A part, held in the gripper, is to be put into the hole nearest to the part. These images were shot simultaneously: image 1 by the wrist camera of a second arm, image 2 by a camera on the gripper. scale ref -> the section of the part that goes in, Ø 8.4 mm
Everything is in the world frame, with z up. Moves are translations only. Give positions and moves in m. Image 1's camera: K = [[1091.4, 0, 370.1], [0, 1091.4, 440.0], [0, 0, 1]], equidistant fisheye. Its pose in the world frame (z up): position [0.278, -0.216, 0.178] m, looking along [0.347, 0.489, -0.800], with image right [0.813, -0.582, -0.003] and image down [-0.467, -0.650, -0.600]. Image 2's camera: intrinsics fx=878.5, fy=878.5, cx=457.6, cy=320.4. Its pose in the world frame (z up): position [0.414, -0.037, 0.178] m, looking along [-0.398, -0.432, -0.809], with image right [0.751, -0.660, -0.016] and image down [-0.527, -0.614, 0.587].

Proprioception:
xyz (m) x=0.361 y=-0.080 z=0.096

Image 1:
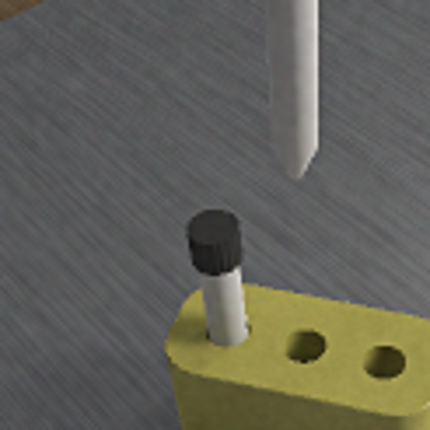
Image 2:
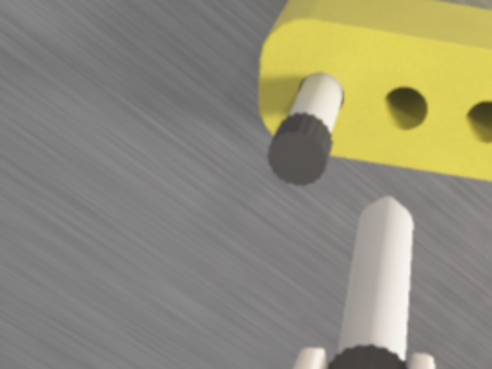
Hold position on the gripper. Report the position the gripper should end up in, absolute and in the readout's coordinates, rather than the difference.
x=0.361 y=-0.080 z=0.096
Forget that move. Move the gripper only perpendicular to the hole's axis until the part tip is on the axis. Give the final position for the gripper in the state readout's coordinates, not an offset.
x=0.359 y=-0.082 z=0.096
